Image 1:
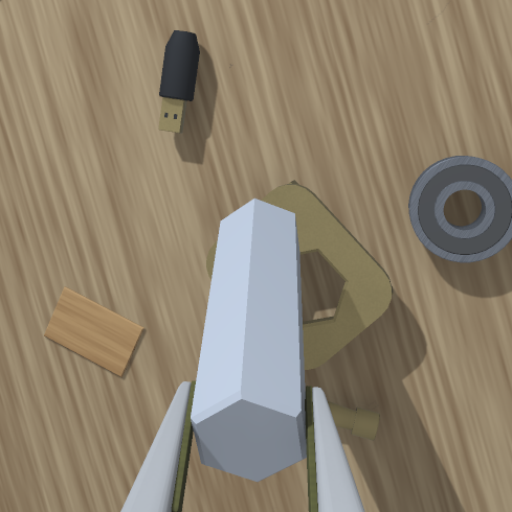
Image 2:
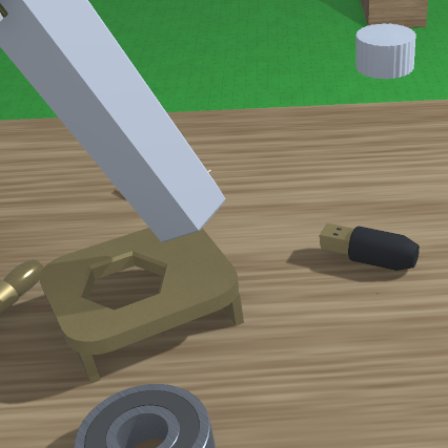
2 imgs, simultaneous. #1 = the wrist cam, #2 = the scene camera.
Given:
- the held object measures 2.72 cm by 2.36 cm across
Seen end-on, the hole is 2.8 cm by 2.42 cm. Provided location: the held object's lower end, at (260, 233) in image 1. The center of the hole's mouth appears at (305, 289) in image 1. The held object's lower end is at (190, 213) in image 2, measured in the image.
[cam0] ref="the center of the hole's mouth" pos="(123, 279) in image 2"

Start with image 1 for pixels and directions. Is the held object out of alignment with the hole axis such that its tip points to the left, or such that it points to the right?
left
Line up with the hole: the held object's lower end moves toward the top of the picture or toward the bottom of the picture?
down
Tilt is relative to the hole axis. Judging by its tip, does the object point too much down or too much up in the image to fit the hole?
up
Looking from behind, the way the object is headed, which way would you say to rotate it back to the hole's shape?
Clockwise.
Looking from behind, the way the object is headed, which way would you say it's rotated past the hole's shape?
Counterclockwise.
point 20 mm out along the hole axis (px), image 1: (298, 302)
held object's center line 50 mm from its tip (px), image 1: (255, 331)
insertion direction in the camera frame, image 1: [0.20, -0.09, 0.98]
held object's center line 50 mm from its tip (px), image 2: (86, 76)
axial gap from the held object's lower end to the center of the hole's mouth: 20 mm
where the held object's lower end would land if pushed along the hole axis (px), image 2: (200, 263)
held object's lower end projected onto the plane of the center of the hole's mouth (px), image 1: (270, 226)
